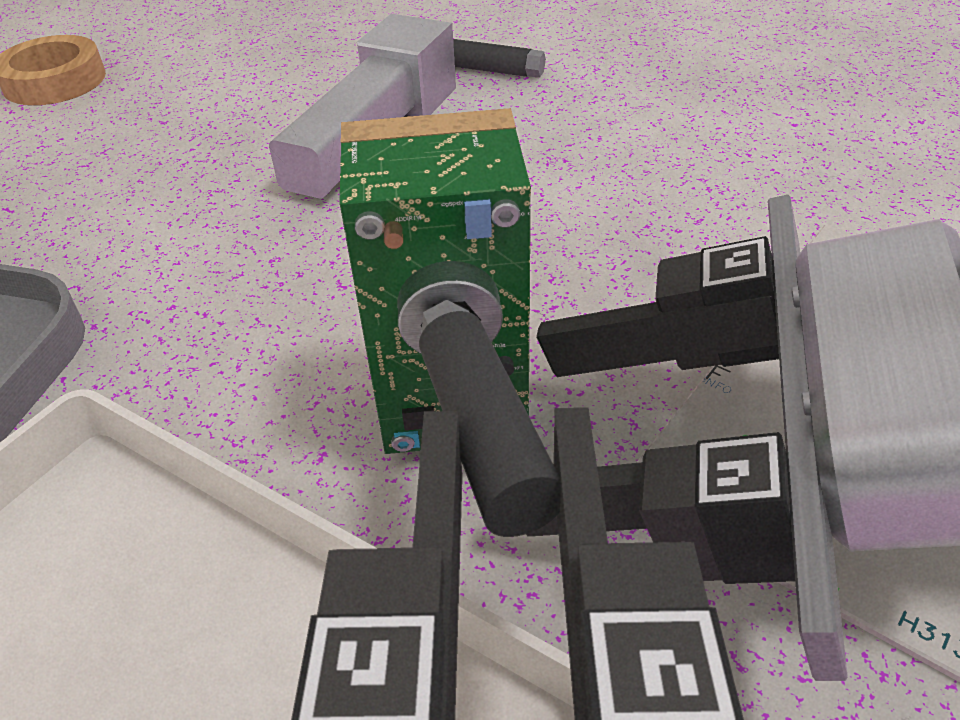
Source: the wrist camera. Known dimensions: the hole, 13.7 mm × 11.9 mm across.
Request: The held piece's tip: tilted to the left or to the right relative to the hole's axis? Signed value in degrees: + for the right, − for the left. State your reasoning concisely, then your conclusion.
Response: Tip at (444, 322)
50 mm back along its center line: (507, 466)
If it were straight, that would be at (464, 508)
The difference has a component of 46.6 px to the right
At about 5.7 px/mm, that's 46.6 / 5.7 = 8.2 mm
Its rear end leans asin(8.2 / 50) = 9° that way, so its tip points to the left
Answer: -9
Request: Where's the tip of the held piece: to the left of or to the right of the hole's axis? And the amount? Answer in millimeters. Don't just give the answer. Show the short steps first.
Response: Tip at (444, 322), hole at (450, 322)
Gap along the axis ≈ 1.8 mm
Pushed straight in, it lands at (443, 316)
Its miss has a component of 6.3 px to the left
Scale that way ≈ 4.5 px/mm
Offset = 6.3 / 4.5 = 1.4 mm
Answer: 1.4 mm left
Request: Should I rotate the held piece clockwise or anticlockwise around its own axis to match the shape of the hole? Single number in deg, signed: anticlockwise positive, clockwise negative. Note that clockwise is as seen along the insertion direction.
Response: -20
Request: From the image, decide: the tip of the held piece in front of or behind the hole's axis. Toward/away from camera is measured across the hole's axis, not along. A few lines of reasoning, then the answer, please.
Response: Tip at (444, 322), hole at (450, 322)
Gap along the axis ≈ 1.8 mm
Pushed straight in, it lands at (443, 316)
Its miss has a component of 6.6 px toward the viewer
Scale that way ≈ 3.37 px/mm
Offset = 6.6 / 3.37 = 2.0 mm
Answer: In front
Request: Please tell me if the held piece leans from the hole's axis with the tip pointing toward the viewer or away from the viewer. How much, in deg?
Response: 10 degrees away
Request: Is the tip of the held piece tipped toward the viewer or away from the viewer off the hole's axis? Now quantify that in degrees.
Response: 10 degrees away
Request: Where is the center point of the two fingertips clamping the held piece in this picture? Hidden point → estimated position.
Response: (506, 438)
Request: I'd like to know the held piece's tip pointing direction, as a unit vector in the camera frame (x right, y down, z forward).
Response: [-0.25, -0.54, 0.81]
